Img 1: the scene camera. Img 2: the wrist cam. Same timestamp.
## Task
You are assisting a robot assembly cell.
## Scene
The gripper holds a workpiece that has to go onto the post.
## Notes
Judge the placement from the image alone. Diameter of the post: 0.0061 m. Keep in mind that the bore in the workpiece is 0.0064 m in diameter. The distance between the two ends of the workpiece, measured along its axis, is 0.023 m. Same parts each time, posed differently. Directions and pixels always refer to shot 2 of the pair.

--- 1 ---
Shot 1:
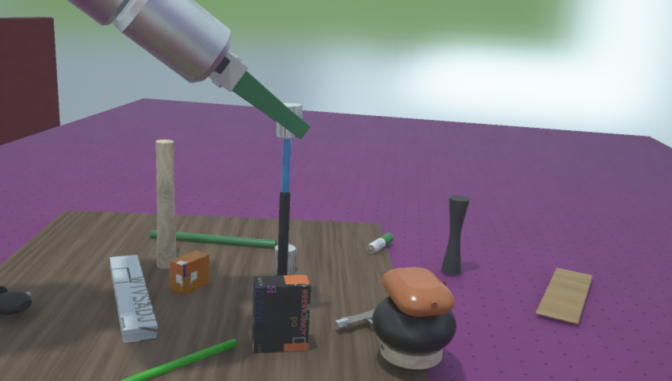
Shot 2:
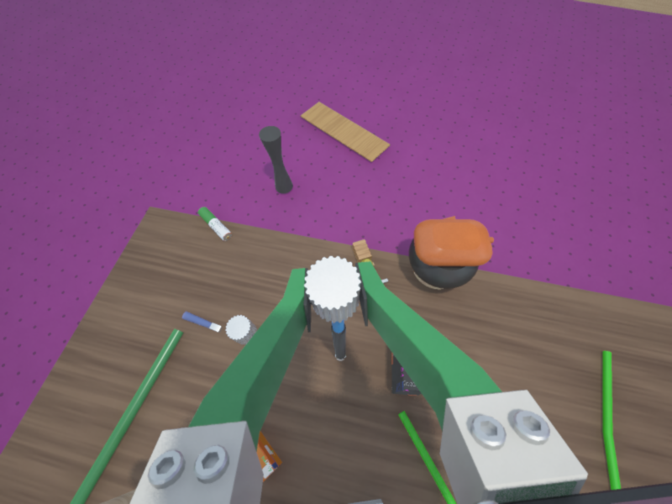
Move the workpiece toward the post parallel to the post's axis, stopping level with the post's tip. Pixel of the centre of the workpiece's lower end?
(335, 301)
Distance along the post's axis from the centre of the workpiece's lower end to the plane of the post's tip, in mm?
2.6 mm

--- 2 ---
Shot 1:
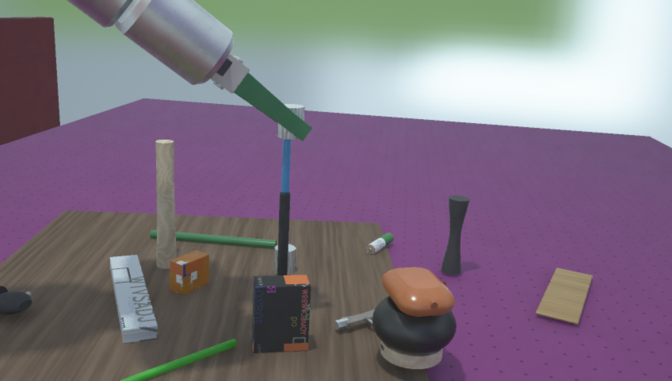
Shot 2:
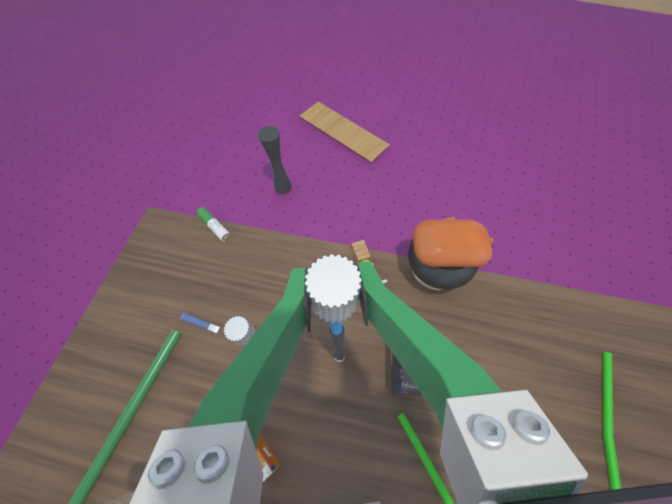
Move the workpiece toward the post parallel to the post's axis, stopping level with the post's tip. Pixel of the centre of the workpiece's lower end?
(334, 301)
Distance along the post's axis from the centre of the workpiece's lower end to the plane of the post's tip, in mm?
1.8 mm
